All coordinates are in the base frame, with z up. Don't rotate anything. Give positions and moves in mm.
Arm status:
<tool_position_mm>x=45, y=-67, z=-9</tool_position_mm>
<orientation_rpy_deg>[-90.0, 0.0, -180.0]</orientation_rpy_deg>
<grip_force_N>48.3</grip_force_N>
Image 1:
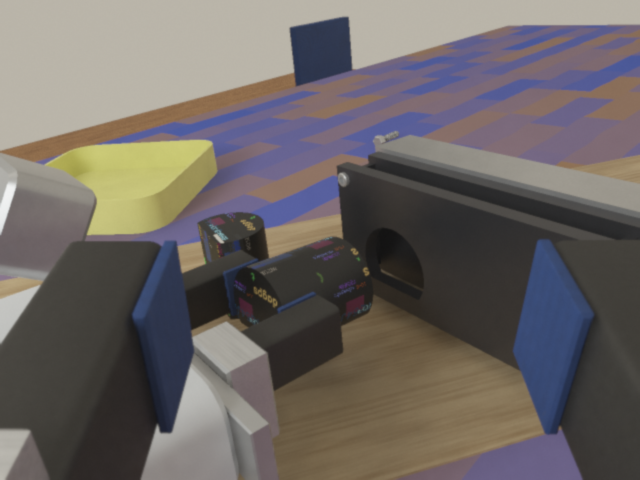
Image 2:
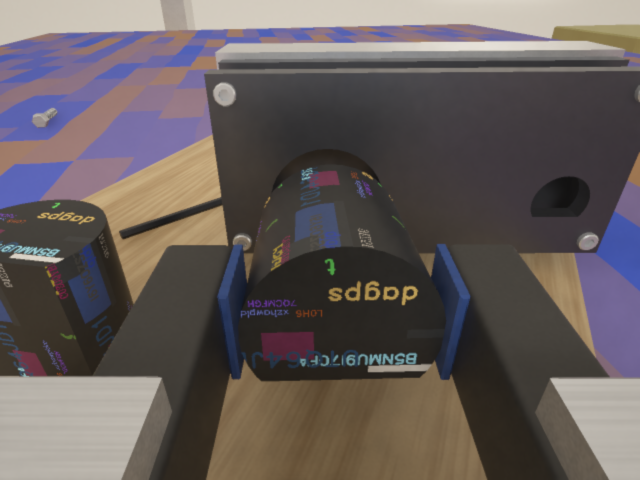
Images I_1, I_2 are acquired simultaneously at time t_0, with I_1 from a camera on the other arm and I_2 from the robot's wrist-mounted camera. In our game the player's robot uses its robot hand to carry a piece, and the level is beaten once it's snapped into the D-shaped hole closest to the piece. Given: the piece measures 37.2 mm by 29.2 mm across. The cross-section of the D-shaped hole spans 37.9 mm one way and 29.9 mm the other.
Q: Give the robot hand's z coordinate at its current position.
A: -9 mm
